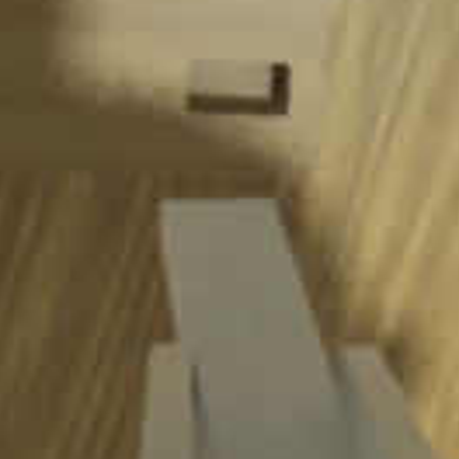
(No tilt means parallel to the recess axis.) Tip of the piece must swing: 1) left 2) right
2

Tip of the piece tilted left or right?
Left

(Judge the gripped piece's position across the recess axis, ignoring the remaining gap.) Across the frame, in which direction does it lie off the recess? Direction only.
left

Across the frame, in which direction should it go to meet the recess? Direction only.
right

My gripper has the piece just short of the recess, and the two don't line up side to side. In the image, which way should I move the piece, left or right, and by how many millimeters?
Right, 4.8 mm

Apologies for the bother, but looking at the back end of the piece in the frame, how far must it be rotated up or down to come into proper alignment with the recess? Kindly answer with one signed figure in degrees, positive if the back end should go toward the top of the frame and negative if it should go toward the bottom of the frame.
+15°

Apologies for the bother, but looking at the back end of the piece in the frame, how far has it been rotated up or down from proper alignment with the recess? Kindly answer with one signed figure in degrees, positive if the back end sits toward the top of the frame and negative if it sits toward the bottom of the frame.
-15°

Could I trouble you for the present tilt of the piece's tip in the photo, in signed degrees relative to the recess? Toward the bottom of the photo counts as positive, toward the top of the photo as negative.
-15°

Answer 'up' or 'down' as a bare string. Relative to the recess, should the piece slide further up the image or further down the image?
up
